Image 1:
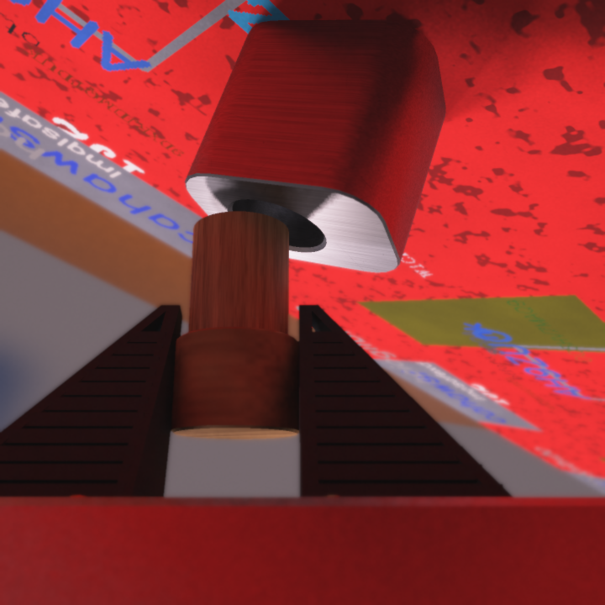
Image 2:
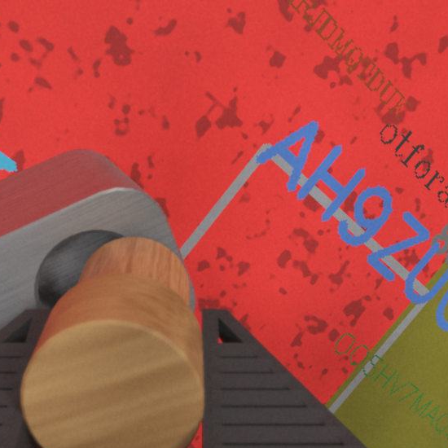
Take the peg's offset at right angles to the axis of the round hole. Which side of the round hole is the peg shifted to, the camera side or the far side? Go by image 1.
The far side, 1.5 mm.

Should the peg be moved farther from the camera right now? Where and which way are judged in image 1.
No

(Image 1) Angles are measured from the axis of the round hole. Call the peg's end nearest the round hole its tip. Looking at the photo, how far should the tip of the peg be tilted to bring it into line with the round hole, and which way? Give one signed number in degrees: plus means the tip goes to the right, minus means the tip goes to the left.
18°

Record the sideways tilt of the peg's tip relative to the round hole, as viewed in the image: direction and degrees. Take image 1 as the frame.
Left, 18°

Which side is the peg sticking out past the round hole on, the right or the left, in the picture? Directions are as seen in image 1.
left

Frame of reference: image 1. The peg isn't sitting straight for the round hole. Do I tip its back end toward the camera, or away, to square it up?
Away

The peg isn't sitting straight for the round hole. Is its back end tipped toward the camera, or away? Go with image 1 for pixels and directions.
Toward

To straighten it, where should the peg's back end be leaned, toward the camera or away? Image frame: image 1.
It should be leaned away from the camera.
